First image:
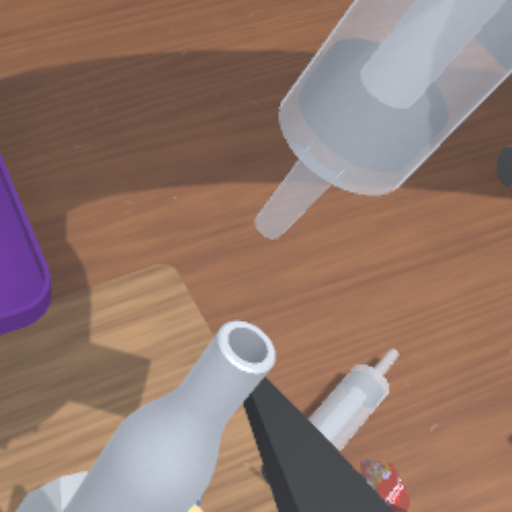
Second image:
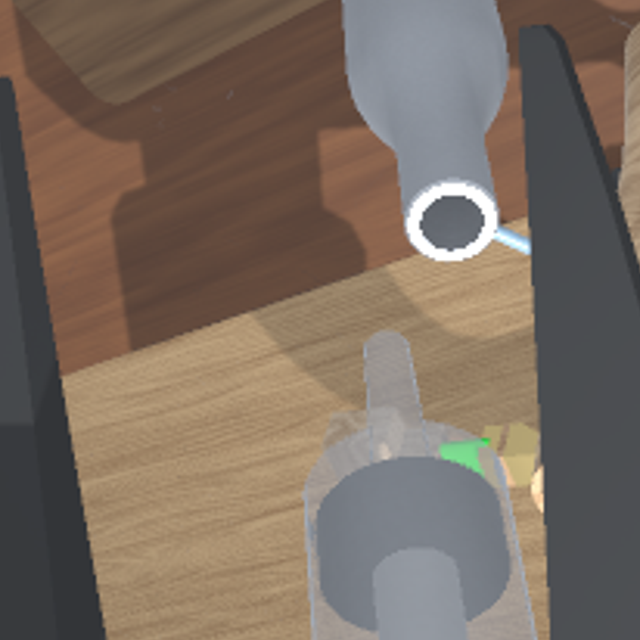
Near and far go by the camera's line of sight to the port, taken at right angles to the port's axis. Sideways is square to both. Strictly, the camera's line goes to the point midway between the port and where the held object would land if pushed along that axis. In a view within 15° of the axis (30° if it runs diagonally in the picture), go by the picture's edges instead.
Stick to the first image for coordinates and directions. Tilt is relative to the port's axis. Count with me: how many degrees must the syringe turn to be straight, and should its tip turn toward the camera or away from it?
5.4 degrees, toward the camera.
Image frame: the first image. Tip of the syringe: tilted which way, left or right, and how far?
4.7° to the left
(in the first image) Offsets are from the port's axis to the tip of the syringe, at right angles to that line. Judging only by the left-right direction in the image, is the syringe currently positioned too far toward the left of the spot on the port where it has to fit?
Yes
